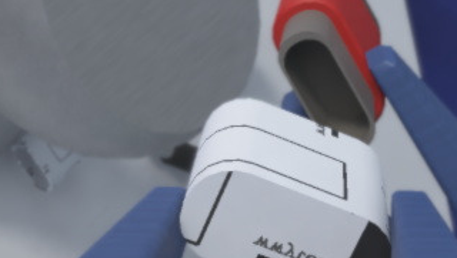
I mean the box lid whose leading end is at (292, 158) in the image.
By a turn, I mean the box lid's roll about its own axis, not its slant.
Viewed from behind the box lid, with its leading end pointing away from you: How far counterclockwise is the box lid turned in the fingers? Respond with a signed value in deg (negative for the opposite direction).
-23
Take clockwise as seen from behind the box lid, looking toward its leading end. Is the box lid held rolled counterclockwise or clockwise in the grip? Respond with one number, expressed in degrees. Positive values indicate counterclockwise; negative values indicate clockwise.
-23
